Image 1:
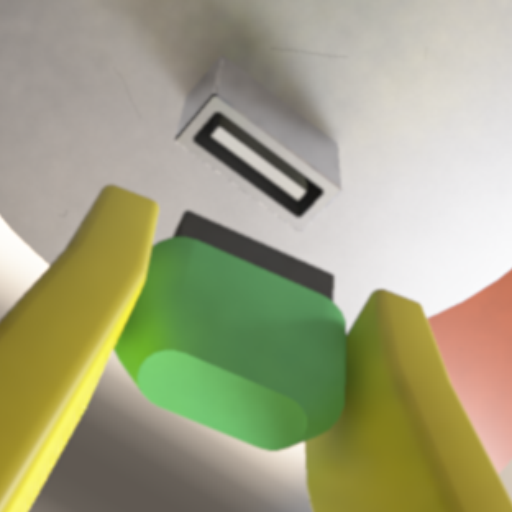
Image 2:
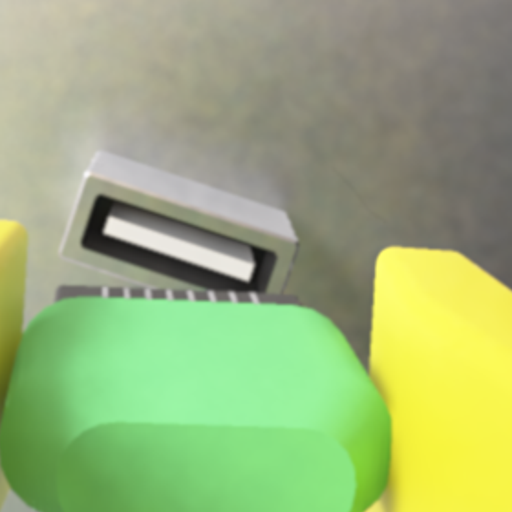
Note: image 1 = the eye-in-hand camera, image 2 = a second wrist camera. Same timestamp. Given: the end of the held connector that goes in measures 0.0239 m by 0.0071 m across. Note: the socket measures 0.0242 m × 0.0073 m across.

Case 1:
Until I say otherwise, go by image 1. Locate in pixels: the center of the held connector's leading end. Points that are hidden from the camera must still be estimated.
[251, 260]
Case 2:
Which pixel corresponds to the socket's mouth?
[259, 165]
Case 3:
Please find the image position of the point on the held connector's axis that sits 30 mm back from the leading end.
[226, 381]
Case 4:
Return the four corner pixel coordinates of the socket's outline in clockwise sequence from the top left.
[216, 109], [326, 191], [299, 219], [190, 139]
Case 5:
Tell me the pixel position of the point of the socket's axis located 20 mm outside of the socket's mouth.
[254, 223]
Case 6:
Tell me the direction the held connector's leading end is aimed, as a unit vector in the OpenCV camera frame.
[0.08, -0.43, 0.90]
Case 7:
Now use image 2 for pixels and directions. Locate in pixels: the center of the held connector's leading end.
[176, 324]
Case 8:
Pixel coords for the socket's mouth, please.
[178, 250]
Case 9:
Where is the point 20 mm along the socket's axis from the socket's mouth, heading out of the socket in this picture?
[177, 293]
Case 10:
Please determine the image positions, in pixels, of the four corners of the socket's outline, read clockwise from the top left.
[96, 191], [279, 253], [260, 308], [77, 247]
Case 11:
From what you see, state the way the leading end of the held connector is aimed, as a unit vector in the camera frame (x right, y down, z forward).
[-0.07, -0.07, 1.00]
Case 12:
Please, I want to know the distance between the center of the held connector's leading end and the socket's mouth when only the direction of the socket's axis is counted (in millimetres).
31.2 mm
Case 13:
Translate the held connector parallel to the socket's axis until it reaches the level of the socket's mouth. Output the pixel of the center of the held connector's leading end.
[178, 250]
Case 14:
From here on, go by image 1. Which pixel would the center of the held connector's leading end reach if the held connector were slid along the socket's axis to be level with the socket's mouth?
[259, 165]
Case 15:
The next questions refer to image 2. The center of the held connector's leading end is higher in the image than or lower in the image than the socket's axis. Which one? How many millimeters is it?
0.0 mm
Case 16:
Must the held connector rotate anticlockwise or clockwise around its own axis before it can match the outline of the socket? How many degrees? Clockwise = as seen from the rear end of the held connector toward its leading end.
clockwise, 15°
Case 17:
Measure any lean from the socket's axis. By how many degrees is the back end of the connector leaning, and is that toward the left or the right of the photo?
4°, toward the right.
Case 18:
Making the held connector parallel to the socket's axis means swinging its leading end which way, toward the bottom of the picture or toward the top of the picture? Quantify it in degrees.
down, 1°
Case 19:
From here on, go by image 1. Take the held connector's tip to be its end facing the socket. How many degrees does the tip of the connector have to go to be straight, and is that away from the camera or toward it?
3°, toward the camera
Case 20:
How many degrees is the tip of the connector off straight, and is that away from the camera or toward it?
3°, away from the camera
